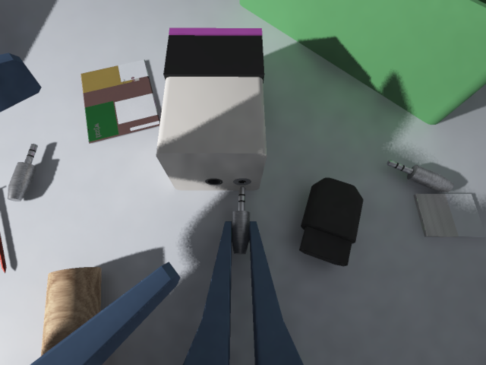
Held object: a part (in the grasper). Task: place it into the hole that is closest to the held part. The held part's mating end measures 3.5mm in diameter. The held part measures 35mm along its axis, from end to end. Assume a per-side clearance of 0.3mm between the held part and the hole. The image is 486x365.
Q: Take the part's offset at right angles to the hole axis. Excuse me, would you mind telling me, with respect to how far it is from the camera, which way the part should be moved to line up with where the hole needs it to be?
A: Nearer the camera
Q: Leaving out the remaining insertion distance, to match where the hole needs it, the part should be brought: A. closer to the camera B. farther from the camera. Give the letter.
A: A
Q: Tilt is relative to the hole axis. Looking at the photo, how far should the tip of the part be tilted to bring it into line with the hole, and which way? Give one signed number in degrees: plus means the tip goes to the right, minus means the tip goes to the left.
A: -3°
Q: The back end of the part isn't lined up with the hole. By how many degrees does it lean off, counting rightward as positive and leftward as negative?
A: -3°
